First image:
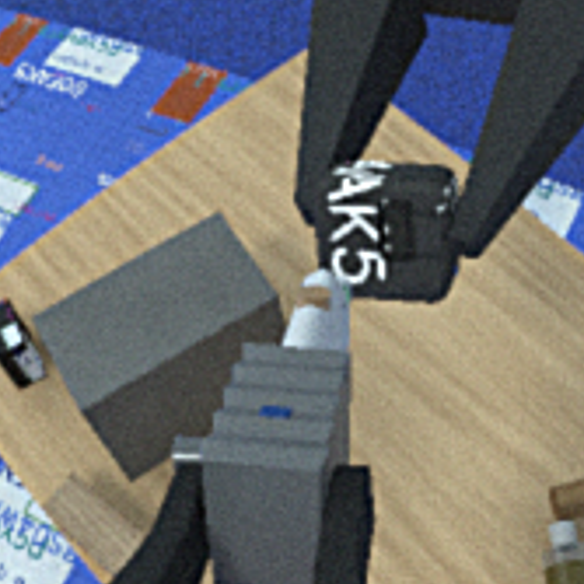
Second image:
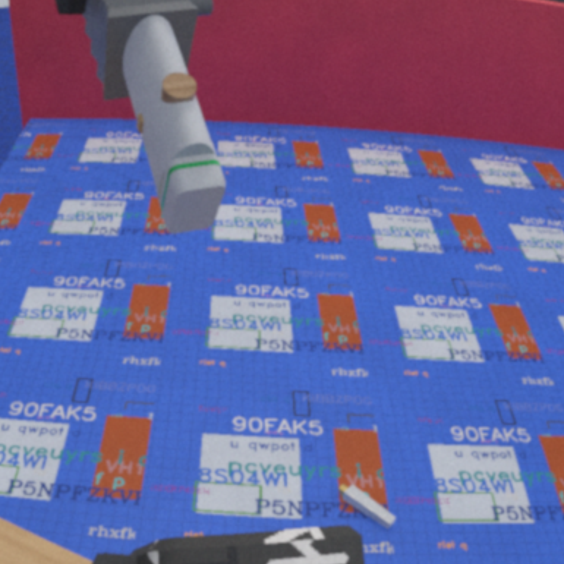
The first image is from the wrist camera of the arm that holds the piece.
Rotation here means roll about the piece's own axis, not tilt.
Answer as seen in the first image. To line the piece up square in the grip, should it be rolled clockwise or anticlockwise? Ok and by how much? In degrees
6° anticlockwise
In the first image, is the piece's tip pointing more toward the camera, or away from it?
Away
